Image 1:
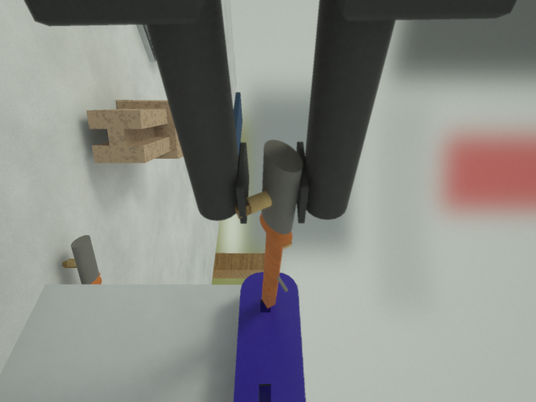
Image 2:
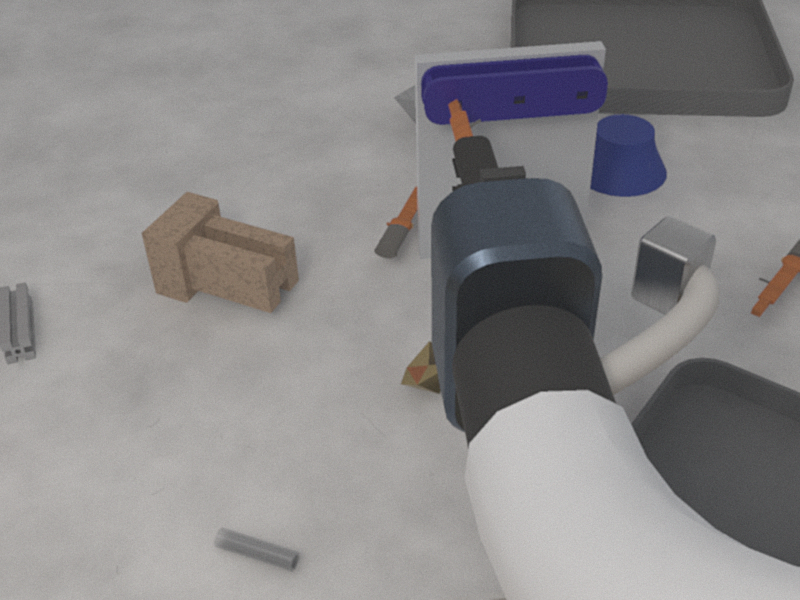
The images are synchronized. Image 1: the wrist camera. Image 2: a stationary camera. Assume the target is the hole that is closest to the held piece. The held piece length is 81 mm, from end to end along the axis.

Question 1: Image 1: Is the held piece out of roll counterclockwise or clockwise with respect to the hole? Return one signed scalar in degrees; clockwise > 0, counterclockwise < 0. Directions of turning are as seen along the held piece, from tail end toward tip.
-30
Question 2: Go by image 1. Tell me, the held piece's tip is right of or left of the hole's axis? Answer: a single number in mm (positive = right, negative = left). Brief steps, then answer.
Tip at (268, 301), hole at (265, 305)
Gap along the axis ≈ 1.5 mm
Pushed straight in, it lands at (268, 303)
Its miss has a component of 2.9 px right
Scale that way ≈ 2.31 px/mm
Offset = 2.9 / 2.31 = 1.3 mm
=> 1.3
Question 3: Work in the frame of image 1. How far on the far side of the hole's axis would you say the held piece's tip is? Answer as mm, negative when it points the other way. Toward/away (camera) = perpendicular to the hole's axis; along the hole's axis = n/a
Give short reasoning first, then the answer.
Image 1: tip at (268, 301), hole at (265, 305)
Image 2: tip at (454, 104), hole at (456, 104)
Let g be the gap along the axis, d the offset away from image 1's camera, and s the offset to the right in image 1
s ≈ 1.3 mm
In image 1 it looks 1.7 mm out along the axis: 0.4 g + 0.92 d - 0.01 s = 1.7
In image 2 it looks -0.5 mm out along the axis: 0.51 g - 0.21 d - 0.83 s = -0.5
Solving: g = 1.6 mm, d = 1.2 mm
=> 1.2
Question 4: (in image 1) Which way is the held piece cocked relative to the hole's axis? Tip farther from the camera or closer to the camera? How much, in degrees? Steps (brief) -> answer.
If it were straight, the held piece would be seen about 24° from end-on
It's seen about 25° from end-on
Its tail end leans 25 - 24 = 1° farther from the camera, so its tip points closer to the camera
=> 1 deg closer
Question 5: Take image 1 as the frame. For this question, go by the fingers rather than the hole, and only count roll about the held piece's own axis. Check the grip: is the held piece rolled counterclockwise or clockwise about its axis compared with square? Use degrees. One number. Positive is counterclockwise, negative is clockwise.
30
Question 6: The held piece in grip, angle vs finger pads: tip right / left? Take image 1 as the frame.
Left
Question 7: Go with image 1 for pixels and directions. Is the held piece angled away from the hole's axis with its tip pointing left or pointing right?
Left
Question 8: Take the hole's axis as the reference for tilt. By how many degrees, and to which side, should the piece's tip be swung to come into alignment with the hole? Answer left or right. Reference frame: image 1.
2 degrees, right
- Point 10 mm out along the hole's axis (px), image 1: (265, 295)
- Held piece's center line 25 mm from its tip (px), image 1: (271, 272)
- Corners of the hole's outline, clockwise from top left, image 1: (260, 299), (270, 299), (270, 312), (260, 312)
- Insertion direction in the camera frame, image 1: [0.00, 0.66, 0.75]
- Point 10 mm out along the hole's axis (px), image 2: (459, 114)
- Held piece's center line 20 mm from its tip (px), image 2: (459, 123)
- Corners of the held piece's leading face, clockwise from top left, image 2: (448, 104), (456, 98), (460, 104), (451, 109)
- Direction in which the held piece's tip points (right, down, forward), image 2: [-0.09, -0.62, 0.78]
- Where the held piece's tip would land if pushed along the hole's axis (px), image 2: (453, 102)
